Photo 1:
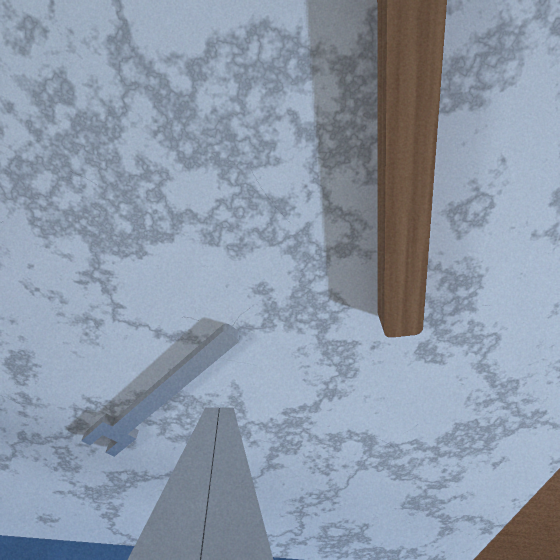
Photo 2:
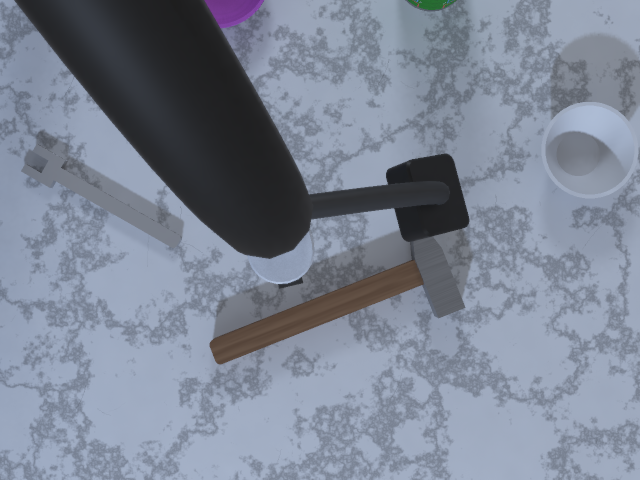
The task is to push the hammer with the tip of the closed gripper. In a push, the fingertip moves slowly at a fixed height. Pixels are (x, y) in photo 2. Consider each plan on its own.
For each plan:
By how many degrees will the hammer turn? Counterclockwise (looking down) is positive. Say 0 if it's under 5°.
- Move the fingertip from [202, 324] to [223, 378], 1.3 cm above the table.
12
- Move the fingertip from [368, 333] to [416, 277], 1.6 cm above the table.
-8
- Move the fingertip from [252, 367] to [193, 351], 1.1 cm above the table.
0
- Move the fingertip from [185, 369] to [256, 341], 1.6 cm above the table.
0
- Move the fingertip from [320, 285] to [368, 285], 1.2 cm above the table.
12
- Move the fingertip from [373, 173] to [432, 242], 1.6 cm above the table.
-22
